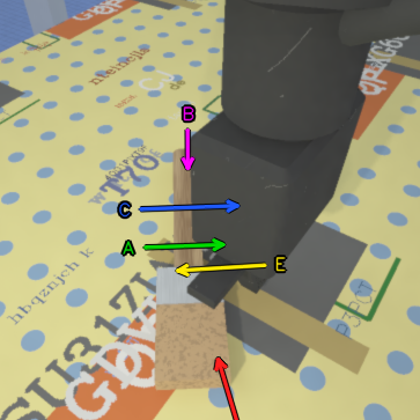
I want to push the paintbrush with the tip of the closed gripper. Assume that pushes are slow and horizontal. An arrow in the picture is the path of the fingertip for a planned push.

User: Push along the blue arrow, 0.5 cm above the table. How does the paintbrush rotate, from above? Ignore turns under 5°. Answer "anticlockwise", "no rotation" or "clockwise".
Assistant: clockwise
